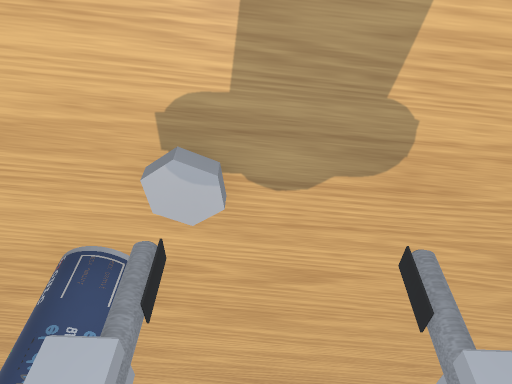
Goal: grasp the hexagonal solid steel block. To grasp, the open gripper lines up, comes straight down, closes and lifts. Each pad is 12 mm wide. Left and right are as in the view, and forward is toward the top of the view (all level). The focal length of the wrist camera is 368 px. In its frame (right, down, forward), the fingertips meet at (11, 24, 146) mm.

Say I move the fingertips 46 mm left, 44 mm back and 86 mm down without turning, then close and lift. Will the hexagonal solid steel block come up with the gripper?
Yes

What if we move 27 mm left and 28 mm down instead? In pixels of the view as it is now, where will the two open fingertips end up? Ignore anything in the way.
(118, 199) and (324, 206)

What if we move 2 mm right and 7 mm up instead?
(165, 261) and (411, 269)

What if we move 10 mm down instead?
(169, 229) and (395, 236)
